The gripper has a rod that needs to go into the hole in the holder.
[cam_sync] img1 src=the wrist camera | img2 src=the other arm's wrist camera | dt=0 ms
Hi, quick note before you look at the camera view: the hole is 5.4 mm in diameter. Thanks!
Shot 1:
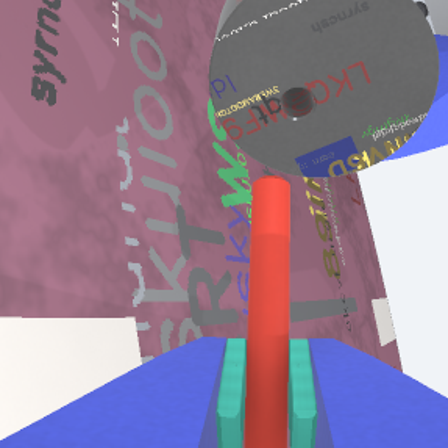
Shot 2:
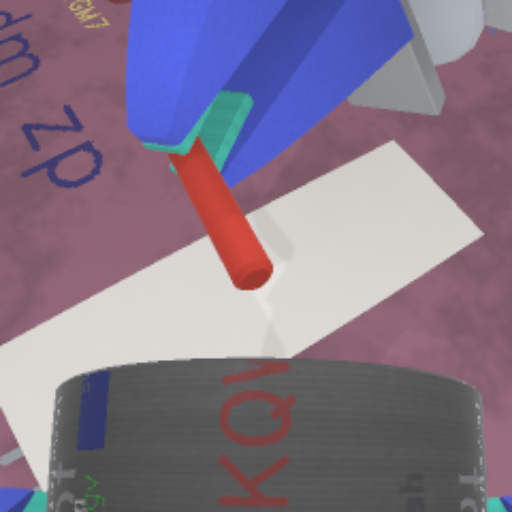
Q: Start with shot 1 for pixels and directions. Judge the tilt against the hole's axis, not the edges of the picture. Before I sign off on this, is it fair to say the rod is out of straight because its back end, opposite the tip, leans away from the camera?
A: Yes
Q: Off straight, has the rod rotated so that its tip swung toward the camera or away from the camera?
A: Toward the camera
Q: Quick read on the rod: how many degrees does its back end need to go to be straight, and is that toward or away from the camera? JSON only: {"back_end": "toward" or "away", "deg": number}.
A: {"back_end": "toward", "deg": 29}
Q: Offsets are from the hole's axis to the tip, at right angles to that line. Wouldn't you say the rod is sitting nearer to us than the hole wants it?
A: No
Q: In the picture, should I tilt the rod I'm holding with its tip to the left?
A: Yes
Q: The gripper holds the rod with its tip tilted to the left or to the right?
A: The tip is tilted to the right.
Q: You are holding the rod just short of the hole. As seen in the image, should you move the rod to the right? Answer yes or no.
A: Yes
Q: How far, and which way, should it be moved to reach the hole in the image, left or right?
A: 5 mm right
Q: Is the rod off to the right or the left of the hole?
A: It's off to the left.
